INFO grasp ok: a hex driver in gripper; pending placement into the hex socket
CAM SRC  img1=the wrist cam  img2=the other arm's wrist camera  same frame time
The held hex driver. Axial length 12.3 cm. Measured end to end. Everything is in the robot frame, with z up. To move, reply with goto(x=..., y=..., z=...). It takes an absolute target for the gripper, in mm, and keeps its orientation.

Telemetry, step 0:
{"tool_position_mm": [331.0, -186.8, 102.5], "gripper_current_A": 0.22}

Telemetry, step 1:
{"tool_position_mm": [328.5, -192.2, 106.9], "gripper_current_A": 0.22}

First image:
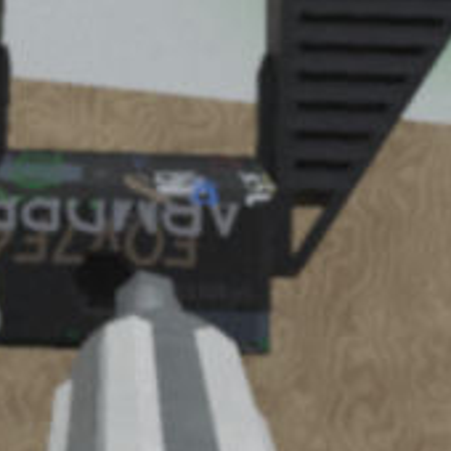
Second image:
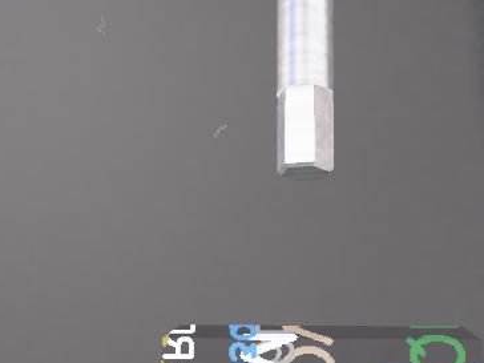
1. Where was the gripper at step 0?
[331.0, -186.8, 102.5]
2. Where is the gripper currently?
[328.5, -192.2, 106.9]
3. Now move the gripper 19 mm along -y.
goto(x=328.5, y=-211.2, z=106.9)
